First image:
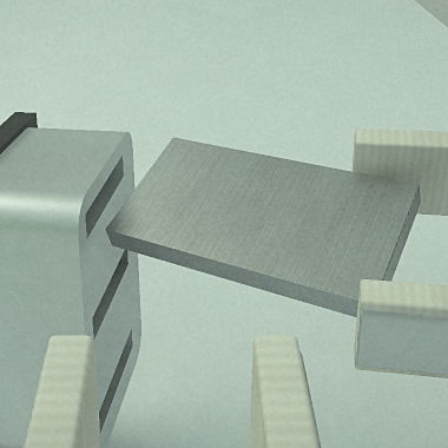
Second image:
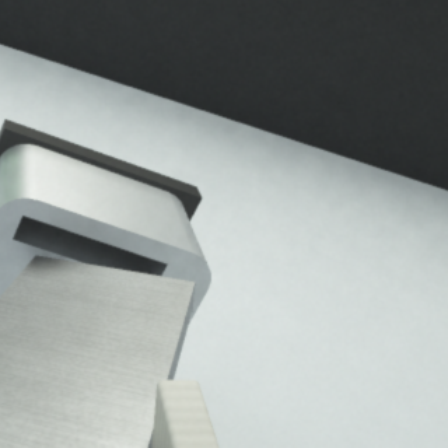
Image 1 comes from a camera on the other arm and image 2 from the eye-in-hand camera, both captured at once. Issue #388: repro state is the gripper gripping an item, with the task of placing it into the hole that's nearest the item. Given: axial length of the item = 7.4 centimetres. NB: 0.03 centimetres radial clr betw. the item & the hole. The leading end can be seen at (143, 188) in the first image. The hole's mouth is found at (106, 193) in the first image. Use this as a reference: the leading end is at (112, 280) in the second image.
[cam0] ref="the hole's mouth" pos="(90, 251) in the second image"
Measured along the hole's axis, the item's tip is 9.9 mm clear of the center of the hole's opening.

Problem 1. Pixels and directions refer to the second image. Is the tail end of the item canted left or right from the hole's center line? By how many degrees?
18° left
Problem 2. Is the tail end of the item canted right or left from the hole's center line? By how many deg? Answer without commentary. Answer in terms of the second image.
18° left
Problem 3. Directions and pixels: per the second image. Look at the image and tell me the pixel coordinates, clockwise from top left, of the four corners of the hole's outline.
(22, 215), (167, 264), (155, 286), (12, 239)
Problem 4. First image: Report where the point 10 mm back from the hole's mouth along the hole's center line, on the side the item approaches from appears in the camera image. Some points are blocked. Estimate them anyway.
(140, 195)
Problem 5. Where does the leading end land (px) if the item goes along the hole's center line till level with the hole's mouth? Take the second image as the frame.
(107, 257)
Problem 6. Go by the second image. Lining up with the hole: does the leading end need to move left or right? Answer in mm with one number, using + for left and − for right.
3.9
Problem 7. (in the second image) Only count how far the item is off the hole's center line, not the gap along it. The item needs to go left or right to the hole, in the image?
Left
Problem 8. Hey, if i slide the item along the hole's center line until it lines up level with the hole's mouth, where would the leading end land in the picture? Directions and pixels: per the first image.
(110, 186)
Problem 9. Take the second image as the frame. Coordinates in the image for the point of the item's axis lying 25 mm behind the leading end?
(84, 330)
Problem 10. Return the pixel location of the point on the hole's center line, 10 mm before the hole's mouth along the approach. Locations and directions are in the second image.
(94, 274)
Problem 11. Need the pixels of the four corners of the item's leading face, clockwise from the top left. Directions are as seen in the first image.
(172, 137), (177, 153), (111, 245), (104, 229)
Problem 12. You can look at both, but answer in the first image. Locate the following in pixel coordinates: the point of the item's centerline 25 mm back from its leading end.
(219, 206)
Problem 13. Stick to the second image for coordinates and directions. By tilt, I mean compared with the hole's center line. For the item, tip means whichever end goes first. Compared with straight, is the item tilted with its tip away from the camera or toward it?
It's tilted with its tip away from the camera.
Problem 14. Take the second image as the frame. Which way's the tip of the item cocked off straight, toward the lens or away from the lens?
Away
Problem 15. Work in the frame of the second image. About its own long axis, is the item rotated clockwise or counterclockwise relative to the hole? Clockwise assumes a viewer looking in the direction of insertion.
Counterclockwise
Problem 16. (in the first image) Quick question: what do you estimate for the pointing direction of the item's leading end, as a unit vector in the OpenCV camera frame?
[-0.85, -0.11, 0.51]
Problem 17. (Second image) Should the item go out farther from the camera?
No
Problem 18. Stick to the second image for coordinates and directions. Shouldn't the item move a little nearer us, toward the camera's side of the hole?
Yes
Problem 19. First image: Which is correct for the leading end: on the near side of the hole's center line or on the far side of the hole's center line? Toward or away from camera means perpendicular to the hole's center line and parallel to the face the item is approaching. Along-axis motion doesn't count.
Far side
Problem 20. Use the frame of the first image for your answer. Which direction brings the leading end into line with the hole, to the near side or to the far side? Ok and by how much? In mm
4.1 mm to the near side
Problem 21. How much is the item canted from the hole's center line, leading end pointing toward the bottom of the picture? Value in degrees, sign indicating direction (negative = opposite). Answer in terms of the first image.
-9
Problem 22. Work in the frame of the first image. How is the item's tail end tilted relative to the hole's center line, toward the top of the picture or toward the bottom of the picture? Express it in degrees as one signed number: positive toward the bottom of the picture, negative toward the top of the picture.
9
